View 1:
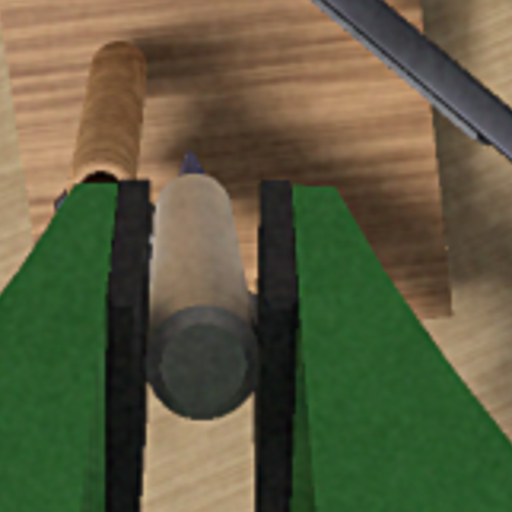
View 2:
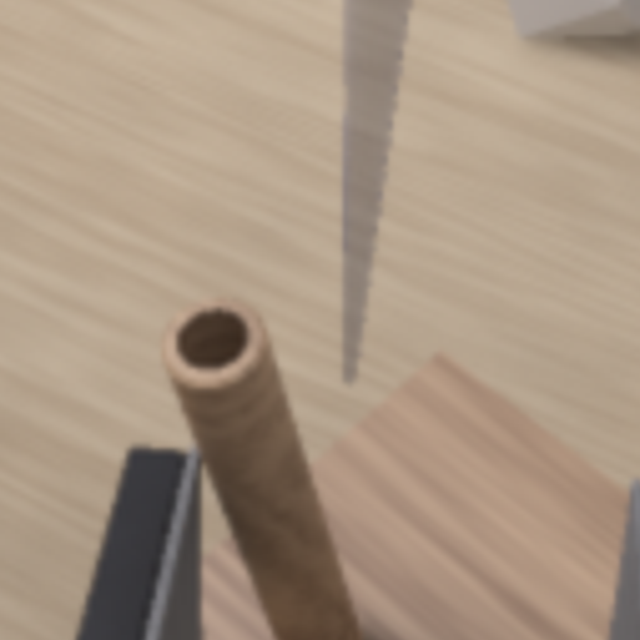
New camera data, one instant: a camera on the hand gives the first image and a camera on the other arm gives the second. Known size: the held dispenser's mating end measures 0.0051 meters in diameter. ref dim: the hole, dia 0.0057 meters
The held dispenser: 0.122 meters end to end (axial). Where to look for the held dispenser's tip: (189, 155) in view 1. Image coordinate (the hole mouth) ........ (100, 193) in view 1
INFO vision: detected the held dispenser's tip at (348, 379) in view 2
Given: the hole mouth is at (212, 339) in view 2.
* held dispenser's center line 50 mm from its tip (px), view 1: (193, 211)
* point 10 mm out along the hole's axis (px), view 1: (96, 222)
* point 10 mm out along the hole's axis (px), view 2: (185, 259)
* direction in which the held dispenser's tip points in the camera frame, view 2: [-0.09, 0.78, 0.62]
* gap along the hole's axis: 1.5 mm
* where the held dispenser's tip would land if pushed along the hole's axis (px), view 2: (351, 390)
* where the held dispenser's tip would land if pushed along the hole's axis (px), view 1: (189, 151)

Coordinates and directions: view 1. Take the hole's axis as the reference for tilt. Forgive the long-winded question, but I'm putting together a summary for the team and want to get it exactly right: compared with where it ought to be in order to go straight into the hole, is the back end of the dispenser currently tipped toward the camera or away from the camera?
Toward

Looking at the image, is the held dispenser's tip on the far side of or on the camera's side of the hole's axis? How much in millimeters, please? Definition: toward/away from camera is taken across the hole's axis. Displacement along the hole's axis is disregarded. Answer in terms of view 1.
camera's side, 6.1 mm

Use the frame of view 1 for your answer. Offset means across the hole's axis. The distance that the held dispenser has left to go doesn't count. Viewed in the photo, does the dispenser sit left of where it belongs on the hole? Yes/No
No

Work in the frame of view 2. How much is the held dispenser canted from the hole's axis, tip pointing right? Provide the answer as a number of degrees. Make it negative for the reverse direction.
-12

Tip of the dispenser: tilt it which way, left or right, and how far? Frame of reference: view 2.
12° to the right
